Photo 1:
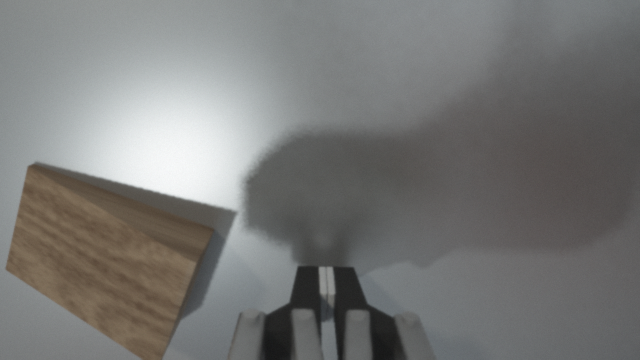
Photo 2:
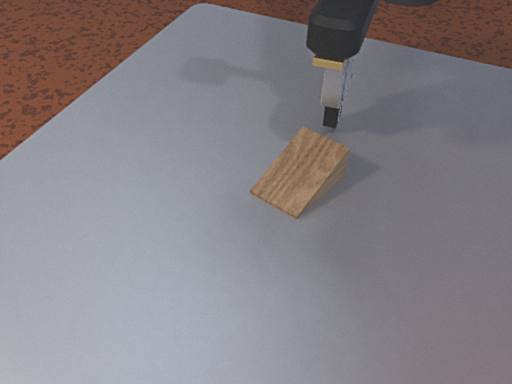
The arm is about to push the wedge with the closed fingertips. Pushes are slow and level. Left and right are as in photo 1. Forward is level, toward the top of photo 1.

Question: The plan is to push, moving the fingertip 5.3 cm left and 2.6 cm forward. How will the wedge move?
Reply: It slides, and turns counterclockwise by about 30° (seen from above).
